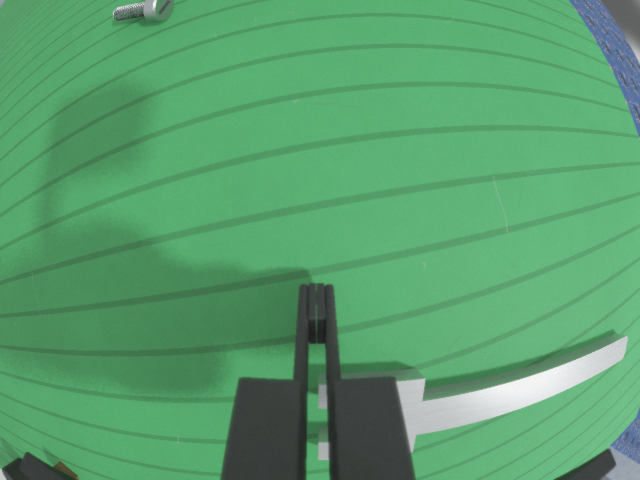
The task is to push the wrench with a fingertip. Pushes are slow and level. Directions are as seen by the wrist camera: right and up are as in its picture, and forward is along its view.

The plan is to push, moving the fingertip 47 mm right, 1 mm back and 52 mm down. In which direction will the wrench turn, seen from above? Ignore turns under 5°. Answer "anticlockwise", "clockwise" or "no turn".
anticlockwise

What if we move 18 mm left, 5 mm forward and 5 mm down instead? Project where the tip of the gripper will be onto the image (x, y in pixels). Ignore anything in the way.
(268, 305)

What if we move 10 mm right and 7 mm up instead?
(345, 277)

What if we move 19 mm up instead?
(316, 240)
